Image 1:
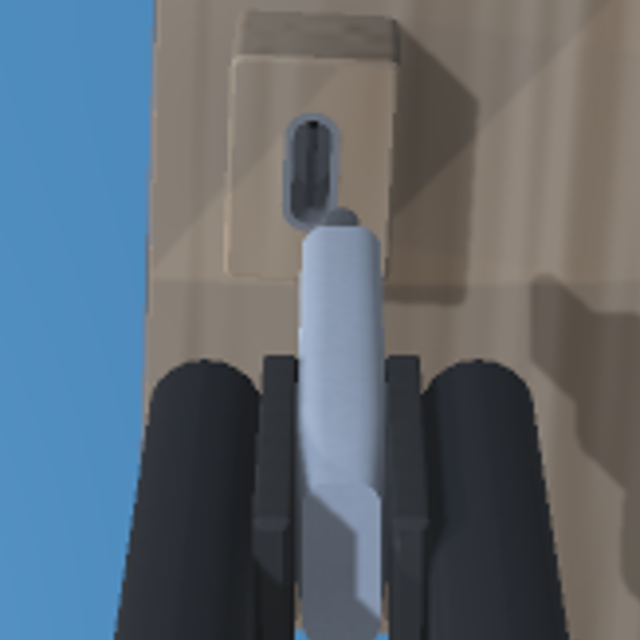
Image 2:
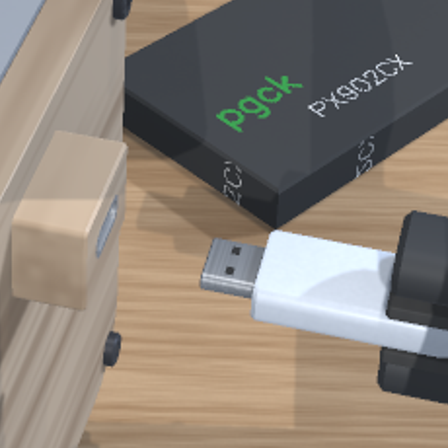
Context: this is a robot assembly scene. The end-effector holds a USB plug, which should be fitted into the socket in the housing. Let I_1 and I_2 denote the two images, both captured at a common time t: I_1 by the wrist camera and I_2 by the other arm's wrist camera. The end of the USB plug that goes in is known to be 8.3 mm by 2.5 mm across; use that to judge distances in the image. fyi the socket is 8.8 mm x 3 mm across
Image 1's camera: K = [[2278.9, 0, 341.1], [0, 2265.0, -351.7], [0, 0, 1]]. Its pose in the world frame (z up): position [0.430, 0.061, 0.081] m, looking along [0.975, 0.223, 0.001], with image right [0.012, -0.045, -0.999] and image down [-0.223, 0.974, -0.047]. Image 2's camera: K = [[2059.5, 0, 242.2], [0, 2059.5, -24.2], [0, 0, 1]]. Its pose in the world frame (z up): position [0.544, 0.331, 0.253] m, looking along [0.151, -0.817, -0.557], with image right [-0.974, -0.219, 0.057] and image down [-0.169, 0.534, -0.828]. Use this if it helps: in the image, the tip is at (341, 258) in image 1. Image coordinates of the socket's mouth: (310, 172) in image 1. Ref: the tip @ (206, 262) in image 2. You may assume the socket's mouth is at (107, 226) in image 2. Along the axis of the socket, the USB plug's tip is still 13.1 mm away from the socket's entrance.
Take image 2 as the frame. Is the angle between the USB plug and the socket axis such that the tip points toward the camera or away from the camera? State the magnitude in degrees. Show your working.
If it were straight, the USB plug would be seen about 82° from end-on
It's seen about 83° from end-on
Its rear end leans 83 - 82 = 1° away from the camera, so its tip points toward the camera
Answer: 1° toward
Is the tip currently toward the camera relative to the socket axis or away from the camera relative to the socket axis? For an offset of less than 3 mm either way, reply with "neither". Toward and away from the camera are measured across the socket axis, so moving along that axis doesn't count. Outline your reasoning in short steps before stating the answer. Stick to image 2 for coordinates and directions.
Image 2: tip at (206, 262), socket at (107, 226)
Image 1: tip at (341, 258), socket at (310, 172)
Let g be the gap along the axis, d the offset away from image 2's camera, and s the offset downward in image 2
s ≈ 2.1 mm
In image 2 it looks 13.1 mm out along the axis: 0.98 g + 0.19 d = 13.1
In image 1 it looks 6.0 mm out along the axis: 0.44 g - 0.67 d + 0.6 s = 6.0
Solving: g = 13.1 mm, d = 1.5 mm
Answer: neither
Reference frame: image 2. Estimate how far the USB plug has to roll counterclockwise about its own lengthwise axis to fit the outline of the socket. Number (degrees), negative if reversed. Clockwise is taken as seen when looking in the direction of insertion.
-3
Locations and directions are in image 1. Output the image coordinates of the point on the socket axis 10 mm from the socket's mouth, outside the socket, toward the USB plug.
(307, 233)
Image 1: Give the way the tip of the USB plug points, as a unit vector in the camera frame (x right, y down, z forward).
[0.00, -0.22, 0.98]
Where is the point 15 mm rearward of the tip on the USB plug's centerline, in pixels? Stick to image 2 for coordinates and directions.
(323, 286)
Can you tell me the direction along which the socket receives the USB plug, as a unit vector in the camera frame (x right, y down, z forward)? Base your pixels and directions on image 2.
[-0.97, -0.17, 0.15]
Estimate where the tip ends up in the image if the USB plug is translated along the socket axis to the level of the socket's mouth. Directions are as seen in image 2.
(106, 243)
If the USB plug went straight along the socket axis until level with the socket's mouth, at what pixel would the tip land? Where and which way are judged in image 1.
(343, 177)
